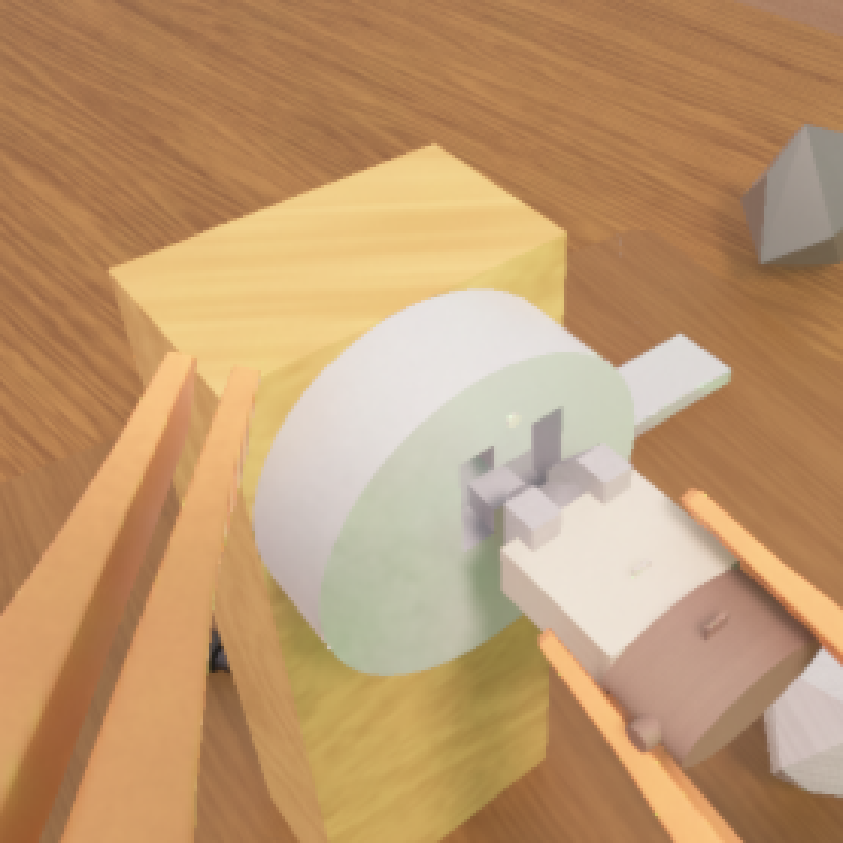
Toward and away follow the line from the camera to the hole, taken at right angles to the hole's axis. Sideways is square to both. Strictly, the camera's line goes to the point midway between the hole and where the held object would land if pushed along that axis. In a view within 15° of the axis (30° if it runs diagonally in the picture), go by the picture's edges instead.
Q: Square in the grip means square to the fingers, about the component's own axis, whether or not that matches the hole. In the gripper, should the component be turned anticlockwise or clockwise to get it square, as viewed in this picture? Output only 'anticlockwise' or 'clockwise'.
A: anticlockwise

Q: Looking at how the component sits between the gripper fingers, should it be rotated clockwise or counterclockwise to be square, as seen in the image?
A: Counterclockwise

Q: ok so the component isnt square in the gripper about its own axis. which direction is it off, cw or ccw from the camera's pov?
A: cw
